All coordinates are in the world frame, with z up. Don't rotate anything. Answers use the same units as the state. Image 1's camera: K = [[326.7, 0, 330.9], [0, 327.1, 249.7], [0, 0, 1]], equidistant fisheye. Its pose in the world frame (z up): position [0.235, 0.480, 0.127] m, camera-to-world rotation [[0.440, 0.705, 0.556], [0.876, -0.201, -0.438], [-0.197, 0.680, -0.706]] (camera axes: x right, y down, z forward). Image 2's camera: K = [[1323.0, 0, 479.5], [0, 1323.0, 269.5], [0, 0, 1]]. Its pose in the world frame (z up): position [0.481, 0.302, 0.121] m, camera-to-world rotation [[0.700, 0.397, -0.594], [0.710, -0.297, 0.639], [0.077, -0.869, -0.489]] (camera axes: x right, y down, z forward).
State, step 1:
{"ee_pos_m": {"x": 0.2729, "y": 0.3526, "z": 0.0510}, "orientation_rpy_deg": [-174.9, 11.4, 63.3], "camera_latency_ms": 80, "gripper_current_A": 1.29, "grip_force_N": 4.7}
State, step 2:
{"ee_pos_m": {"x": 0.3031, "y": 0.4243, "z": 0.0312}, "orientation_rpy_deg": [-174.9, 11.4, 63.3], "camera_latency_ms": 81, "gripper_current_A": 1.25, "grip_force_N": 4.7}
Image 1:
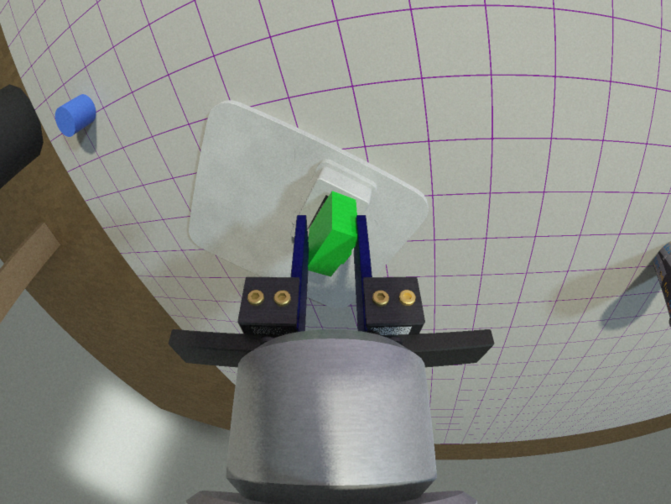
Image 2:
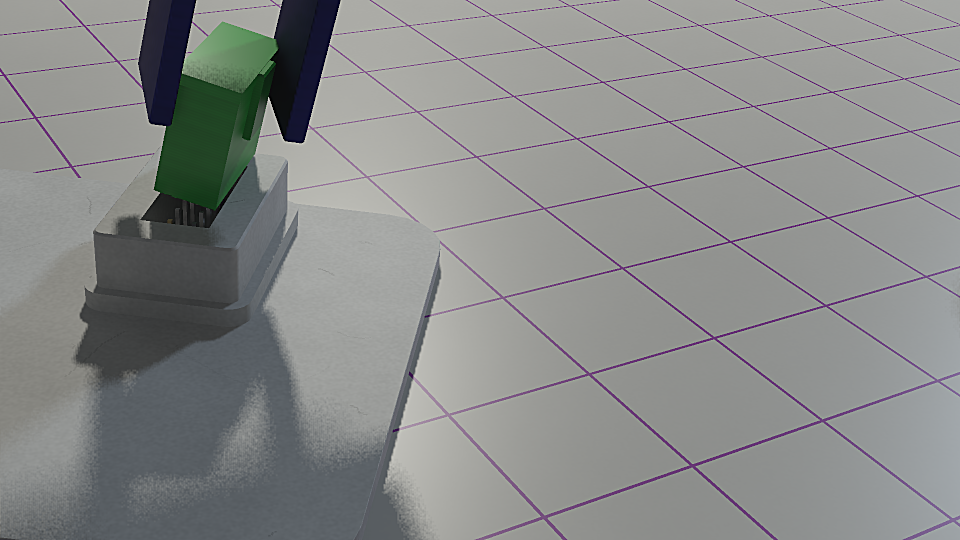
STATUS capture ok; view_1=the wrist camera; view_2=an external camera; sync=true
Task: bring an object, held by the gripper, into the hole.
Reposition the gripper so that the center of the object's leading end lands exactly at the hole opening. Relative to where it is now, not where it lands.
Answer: {"x": 0.0032, "y": -0.0043, "z": -0.0013}
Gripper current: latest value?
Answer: 1.25 A
